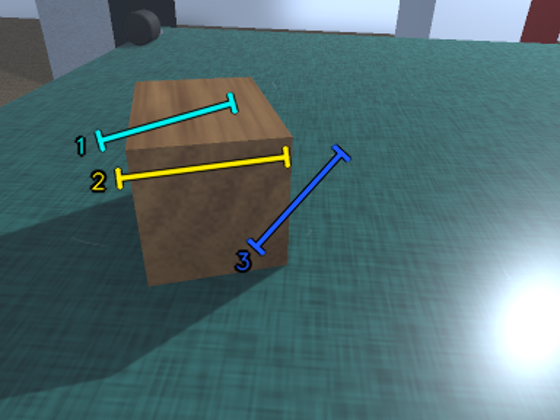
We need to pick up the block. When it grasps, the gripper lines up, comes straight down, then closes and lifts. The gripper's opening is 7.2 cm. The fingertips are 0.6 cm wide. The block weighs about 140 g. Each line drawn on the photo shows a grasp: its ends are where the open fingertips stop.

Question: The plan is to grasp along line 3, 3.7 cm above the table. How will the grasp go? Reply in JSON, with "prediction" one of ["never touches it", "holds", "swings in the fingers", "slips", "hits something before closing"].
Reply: {"prediction": "never touches it"}
